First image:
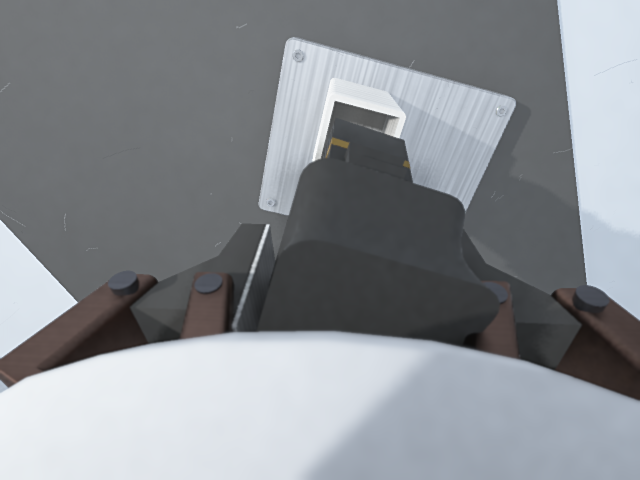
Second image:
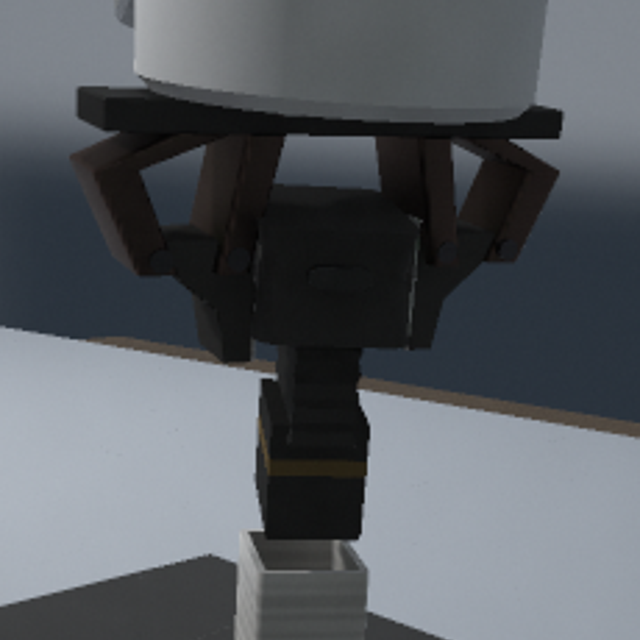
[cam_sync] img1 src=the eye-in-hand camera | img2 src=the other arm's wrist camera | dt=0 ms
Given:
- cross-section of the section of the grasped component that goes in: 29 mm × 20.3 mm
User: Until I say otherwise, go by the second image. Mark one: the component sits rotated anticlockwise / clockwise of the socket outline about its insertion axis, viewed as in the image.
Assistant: clockwise

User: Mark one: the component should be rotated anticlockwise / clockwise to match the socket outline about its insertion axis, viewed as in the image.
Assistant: anticlockwise

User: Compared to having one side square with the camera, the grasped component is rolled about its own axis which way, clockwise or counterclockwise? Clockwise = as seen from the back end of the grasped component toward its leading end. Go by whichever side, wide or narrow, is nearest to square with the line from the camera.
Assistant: Counterclockwise

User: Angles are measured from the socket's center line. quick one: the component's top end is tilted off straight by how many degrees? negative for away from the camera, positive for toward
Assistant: +9°

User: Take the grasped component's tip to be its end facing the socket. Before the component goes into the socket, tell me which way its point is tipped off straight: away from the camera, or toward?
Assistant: Away

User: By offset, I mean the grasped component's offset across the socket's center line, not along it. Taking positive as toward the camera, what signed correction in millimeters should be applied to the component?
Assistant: -2 mm

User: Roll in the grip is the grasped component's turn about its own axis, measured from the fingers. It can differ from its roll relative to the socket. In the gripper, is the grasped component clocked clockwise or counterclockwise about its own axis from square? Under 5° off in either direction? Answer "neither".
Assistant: Clockwise
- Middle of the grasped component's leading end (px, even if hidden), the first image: [353, 170]
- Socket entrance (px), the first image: [354, 155]
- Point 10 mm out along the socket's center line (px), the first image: [356, 165]
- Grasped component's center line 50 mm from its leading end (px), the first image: [348, 288]
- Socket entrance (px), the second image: [301, 549]
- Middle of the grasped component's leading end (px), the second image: [305, 512]
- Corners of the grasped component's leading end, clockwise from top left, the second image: [257, 486], [339, 488], [357, 540], [266, 540]
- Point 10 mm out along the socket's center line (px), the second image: [304, 506]
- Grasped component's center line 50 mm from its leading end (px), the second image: [320, 293]
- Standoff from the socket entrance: 9 mm
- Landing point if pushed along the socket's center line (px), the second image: [302, 552]
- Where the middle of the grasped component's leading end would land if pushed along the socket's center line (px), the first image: [352, 161]

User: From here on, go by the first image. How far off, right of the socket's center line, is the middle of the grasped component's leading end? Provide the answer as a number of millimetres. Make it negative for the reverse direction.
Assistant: -1

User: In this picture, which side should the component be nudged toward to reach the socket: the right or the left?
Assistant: It should be nudged toward the right.
